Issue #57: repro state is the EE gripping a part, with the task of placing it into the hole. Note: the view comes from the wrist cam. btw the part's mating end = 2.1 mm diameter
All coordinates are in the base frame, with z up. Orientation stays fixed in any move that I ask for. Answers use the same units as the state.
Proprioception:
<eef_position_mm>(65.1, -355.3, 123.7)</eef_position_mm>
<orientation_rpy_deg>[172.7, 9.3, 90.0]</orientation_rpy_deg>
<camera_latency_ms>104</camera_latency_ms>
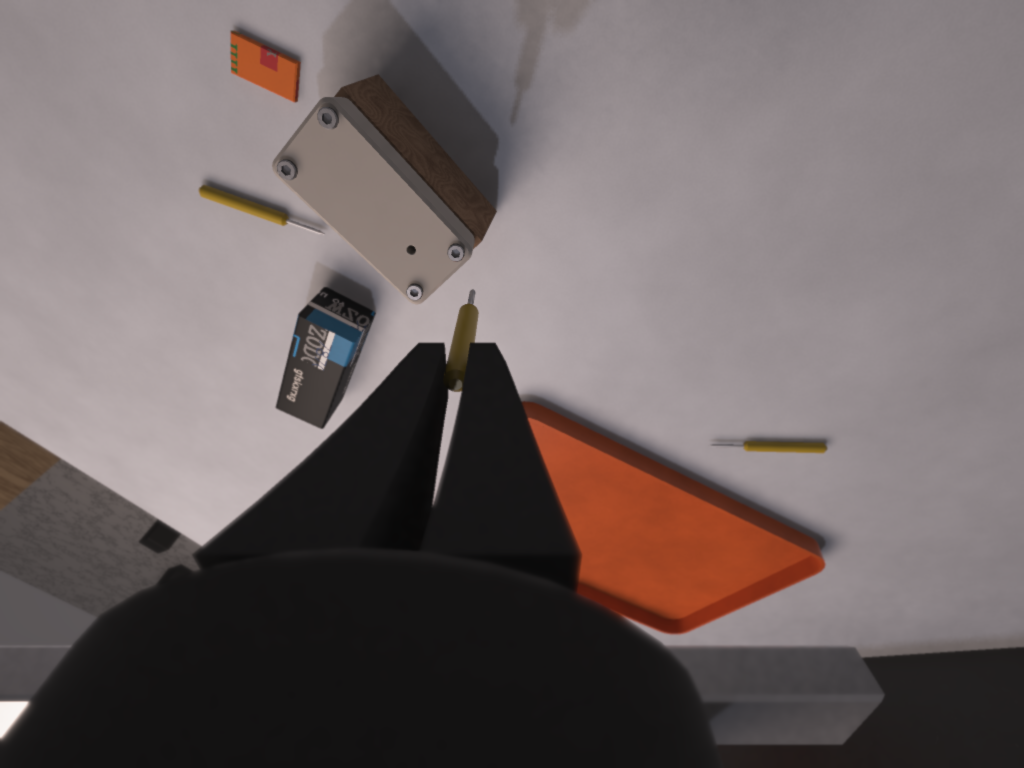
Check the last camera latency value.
104 ms
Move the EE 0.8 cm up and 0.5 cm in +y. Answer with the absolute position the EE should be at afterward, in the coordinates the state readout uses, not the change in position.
(65.1, -350.3, 131.7)
